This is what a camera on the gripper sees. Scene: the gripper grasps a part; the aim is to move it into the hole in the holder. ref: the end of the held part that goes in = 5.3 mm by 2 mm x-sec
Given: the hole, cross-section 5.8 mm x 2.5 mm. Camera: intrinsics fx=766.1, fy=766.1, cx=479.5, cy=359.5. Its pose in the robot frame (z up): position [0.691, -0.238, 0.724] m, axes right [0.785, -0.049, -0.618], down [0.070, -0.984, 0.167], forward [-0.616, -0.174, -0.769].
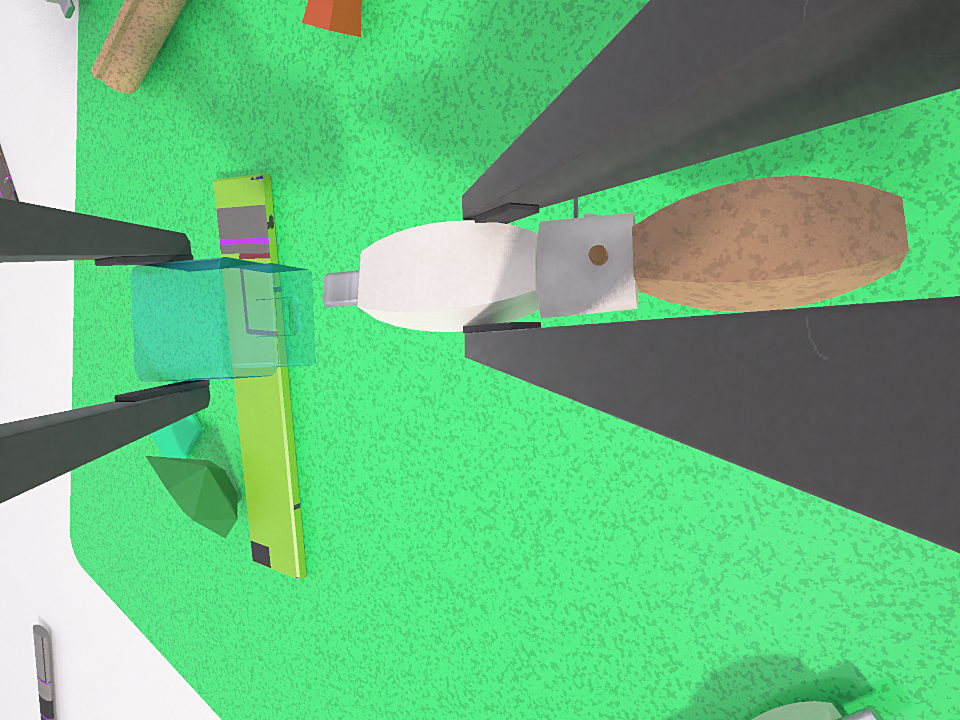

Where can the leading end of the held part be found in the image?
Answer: (326, 290)

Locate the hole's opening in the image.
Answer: (295, 316)

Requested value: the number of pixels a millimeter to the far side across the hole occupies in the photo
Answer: 3.5

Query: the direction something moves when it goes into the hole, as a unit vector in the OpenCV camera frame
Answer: [-0.95, 0.04, 0.31]

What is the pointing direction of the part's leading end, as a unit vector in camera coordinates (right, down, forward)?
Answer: [-0.95, 0.06, 0.31]

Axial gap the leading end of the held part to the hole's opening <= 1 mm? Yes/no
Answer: no

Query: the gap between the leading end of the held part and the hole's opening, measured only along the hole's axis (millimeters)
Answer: 6.9

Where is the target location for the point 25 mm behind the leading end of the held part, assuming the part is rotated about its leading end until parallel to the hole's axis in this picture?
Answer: (488, 278)

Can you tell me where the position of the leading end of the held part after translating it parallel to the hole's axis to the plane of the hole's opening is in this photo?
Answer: (285, 293)

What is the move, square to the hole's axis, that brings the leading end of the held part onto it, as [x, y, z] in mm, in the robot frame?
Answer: [-0.5, -3.6, -1.8]

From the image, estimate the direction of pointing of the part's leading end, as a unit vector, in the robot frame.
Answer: [-0.93, -0.07, 0.36]

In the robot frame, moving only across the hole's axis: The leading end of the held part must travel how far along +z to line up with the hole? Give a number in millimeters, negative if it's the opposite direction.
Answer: -1.8

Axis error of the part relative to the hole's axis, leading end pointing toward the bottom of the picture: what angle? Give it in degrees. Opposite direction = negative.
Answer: 1

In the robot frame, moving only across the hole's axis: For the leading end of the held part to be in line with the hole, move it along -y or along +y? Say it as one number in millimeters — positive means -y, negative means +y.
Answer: 3.6

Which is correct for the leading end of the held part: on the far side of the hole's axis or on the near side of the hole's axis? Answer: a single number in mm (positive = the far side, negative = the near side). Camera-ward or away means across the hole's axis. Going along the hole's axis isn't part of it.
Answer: -2.1

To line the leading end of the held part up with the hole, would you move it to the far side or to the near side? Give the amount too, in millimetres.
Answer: 2.1 mm to the far side

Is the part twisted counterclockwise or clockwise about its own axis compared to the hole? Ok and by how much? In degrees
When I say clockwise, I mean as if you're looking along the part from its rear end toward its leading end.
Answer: 15 deg clockwise

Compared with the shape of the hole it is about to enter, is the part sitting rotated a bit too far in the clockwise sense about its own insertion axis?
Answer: Yes

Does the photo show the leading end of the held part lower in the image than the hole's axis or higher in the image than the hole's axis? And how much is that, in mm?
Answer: 3.4 mm higher

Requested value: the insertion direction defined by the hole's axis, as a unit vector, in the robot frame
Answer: [-0.93, -0.05, 0.36]

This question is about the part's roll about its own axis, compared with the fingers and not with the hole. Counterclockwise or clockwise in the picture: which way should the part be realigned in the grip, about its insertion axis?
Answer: counterclockwise

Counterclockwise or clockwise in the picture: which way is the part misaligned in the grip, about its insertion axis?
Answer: clockwise

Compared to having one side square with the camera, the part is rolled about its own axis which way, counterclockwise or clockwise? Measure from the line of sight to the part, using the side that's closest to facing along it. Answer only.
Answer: clockwise

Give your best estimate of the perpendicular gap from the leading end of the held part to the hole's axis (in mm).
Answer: 4.0
